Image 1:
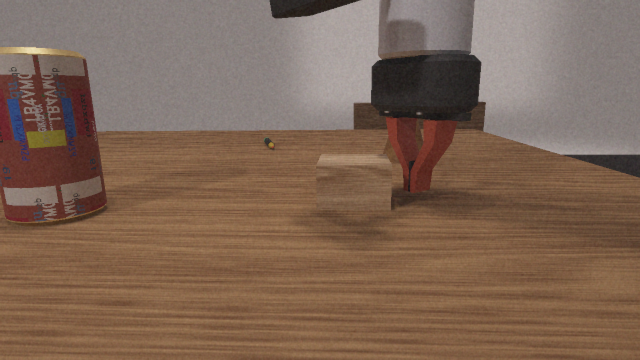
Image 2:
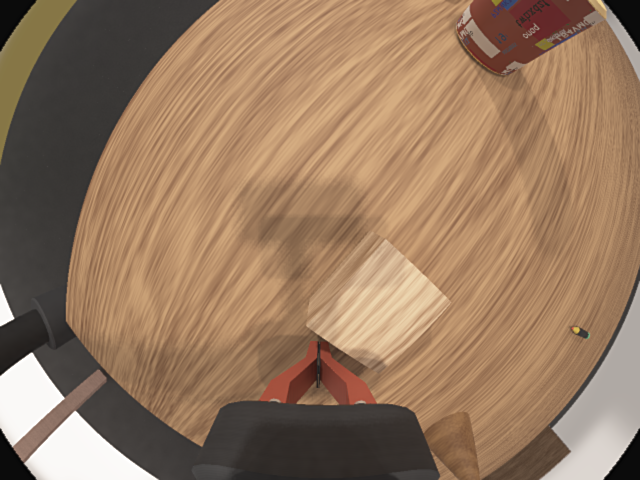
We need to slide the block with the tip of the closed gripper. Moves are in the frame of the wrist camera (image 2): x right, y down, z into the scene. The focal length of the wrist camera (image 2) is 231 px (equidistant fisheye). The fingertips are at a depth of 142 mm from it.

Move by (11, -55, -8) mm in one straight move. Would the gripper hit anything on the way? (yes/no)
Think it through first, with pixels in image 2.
Path of the gripper's tip: (318, 352) to (336, 275)
Height above the table: 10 mm to 10 mm
After 10 mm, a finger hits the block at (345, 351).
Answer: yes
